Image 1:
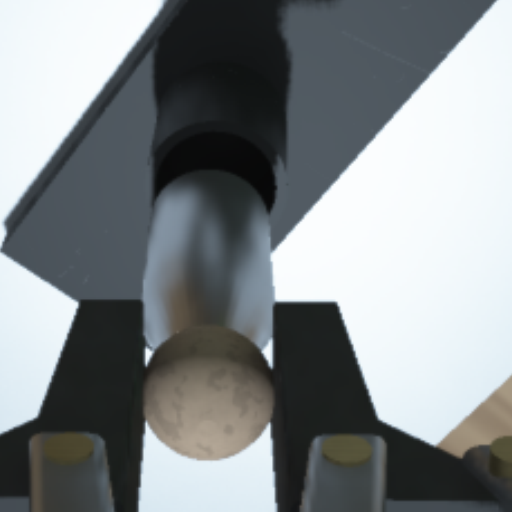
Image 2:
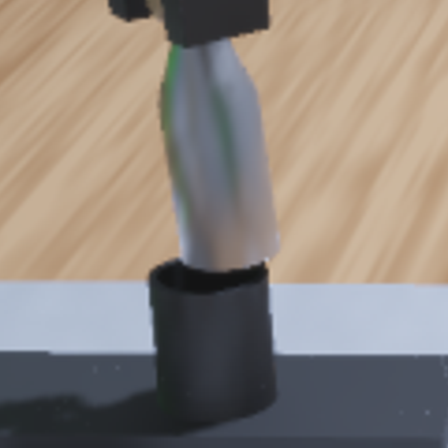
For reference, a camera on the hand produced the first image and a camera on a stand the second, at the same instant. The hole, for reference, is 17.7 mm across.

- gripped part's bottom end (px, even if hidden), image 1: [209, 224]
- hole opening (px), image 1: [215, 188]
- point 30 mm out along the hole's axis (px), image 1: [206, 289]
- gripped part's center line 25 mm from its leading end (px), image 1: [208, 301]
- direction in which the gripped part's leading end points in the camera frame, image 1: [0.00, -0.52, 0.85]
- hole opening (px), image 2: [208, 273]
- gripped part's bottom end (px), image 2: [232, 254]
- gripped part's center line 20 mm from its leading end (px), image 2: [215, 147]
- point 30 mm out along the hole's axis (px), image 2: [194, 111]
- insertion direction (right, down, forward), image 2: [-0.02, 0.91, 0.42]
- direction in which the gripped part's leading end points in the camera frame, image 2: [0.05, 0.91, 0.42]
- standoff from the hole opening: 2.8 mm
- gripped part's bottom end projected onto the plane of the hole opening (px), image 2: [233, 269]
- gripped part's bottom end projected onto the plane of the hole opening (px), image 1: [210, 216]
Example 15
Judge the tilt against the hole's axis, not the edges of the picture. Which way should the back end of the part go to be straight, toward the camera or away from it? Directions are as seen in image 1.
Away from the camera, by 3°.
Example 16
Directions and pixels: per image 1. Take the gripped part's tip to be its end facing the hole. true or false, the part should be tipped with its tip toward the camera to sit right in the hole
true
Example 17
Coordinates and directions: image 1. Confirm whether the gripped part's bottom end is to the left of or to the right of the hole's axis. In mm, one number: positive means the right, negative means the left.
-0.5
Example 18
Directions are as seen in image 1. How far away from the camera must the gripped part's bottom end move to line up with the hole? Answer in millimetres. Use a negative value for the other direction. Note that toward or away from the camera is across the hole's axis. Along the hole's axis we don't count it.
-4.4
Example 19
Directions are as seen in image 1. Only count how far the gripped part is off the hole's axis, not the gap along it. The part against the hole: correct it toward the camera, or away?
toward the camera
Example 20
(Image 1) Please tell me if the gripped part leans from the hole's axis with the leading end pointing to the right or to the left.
left
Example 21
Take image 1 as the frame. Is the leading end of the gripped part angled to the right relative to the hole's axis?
no
